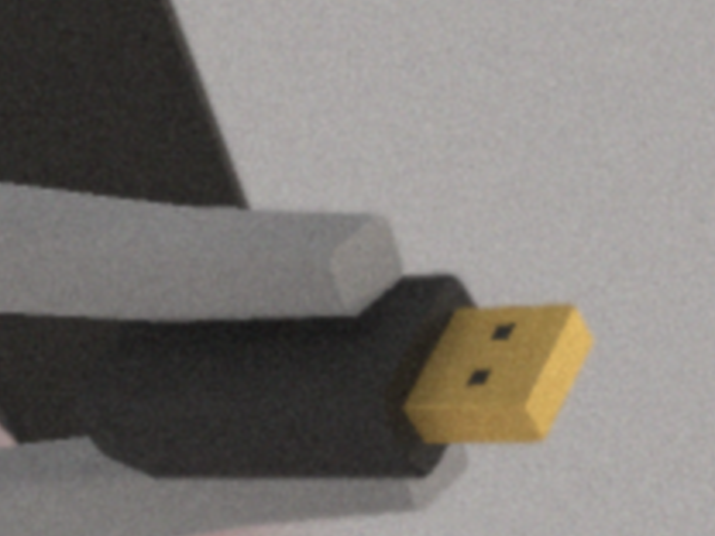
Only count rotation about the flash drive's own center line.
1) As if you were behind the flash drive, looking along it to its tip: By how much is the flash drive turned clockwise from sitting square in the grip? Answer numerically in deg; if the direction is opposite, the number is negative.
17.7

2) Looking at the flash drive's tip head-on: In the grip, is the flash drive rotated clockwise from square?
No

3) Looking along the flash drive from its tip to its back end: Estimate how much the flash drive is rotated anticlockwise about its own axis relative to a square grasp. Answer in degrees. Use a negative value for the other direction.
17.7

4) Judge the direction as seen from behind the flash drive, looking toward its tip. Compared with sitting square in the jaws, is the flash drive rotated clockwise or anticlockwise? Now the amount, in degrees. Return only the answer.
17.7° clockwise
